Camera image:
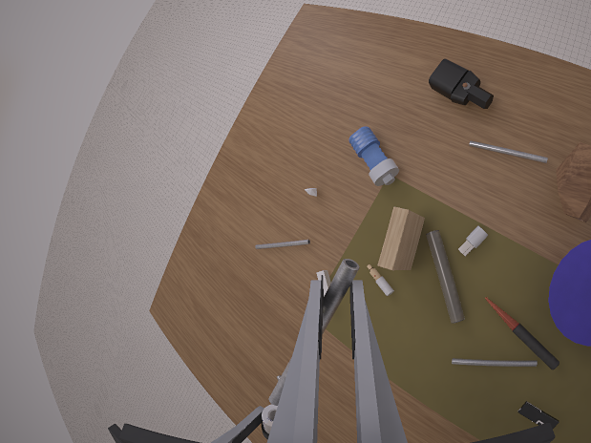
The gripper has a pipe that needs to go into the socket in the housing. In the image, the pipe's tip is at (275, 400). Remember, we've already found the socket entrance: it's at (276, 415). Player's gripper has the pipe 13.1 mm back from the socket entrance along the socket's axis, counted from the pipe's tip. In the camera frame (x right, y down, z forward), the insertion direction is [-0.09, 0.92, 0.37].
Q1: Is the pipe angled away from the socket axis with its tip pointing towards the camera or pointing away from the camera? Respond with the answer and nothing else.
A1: towards
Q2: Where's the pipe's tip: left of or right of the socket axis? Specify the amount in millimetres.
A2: right, 0.5 mm
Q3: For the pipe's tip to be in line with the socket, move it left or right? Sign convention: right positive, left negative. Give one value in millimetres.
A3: -0.5
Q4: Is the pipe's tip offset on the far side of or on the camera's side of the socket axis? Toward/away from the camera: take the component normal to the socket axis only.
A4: far side
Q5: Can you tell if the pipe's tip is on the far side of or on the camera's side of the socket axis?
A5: far side
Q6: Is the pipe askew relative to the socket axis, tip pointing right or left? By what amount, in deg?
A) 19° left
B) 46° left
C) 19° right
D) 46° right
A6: A
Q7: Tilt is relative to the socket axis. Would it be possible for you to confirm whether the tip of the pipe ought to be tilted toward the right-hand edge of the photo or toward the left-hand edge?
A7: It ought to be tilted toward the right-hand edge.
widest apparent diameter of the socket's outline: 14 px
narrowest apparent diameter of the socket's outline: 11 px
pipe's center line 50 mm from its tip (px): (307, 344)
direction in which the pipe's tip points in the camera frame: [-0.39, 0.89, 0.22]
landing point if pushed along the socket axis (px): (276, 410)
